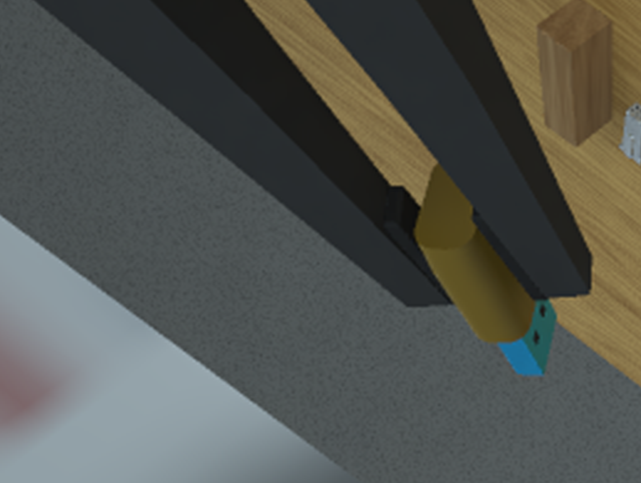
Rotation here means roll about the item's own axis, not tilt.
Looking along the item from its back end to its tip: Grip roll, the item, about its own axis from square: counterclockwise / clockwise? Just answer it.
clockwise
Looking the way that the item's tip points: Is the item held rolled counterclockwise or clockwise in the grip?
clockwise
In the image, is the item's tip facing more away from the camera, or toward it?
away
